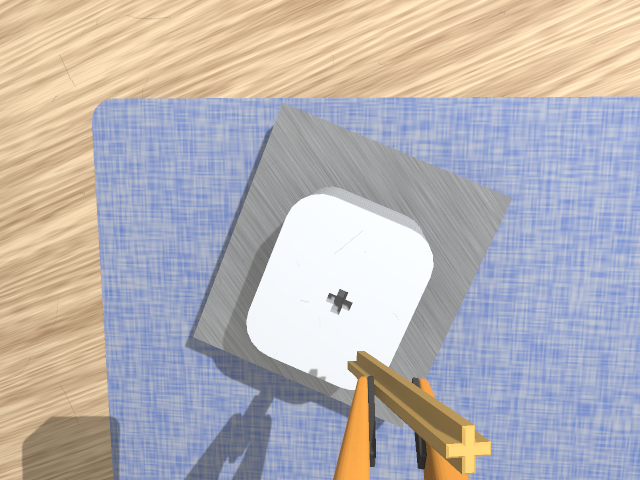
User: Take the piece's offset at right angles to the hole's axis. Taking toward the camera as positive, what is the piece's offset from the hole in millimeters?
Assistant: -6.9 mm

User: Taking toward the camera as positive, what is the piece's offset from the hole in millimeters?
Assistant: -6.9 mm

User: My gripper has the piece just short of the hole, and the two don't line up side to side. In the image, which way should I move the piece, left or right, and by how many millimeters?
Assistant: Left, 9.7 mm

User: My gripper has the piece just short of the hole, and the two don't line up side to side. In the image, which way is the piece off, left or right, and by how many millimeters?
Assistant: Right, 9.7 mm

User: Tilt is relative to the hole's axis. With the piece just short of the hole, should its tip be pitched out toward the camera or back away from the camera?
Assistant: Out toward the camera

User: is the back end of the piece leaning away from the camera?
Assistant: no

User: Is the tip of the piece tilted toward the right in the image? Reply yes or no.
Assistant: no

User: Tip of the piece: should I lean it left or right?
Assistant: Right.

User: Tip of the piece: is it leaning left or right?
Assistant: Left.

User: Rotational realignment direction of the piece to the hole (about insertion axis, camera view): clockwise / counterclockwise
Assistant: clockwise

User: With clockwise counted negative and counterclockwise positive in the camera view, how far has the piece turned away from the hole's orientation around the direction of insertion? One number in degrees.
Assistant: +22°
